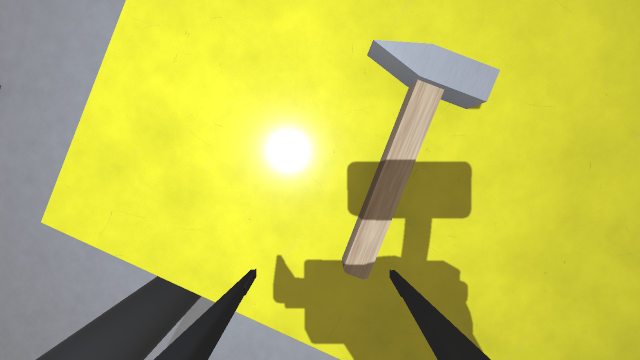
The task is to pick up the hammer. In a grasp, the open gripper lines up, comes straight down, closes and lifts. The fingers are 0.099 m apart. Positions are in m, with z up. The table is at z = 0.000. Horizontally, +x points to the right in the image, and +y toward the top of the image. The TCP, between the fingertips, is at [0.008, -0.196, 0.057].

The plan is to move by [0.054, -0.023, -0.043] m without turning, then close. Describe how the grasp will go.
A finger catches its edge, and pushes it aside.

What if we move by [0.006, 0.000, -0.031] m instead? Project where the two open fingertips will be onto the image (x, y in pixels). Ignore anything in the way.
[273, 255] and [386, 256]

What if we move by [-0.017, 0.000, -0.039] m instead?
[250, 251] and [358, 252]
